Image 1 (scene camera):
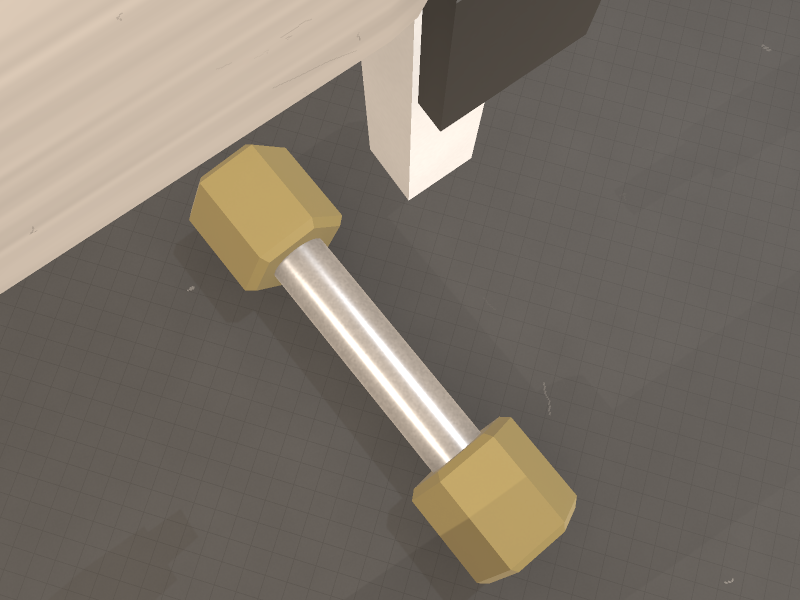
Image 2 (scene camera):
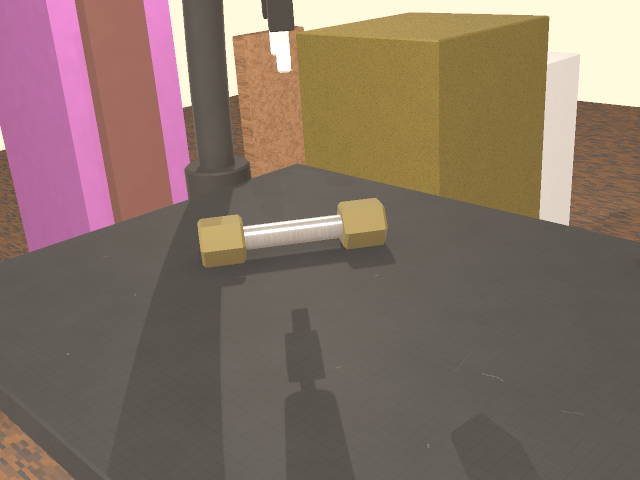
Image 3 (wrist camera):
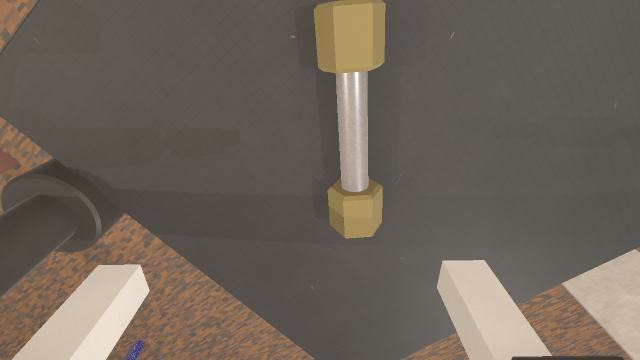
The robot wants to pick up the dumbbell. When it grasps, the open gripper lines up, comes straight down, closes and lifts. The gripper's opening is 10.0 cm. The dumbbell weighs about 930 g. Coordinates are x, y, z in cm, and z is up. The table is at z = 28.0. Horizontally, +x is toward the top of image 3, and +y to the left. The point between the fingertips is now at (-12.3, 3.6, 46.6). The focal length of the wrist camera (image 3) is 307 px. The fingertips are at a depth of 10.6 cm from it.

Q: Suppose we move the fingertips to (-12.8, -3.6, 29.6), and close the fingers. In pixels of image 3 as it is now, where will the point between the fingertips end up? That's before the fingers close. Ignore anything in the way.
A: (392, 132)

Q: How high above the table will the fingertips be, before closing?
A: 1.6 cm

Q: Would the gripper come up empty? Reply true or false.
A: false

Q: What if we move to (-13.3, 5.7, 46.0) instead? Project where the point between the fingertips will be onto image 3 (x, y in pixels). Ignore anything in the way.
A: (239, 280)

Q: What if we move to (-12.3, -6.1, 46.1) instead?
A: (560, 259)

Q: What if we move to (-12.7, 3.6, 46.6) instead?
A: (292, 281)

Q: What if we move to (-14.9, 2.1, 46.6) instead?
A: (333, 322)

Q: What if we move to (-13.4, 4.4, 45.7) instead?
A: (274, 275)

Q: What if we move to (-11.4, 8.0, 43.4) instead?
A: (194, 201)

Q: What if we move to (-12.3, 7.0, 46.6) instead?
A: (193, 272)
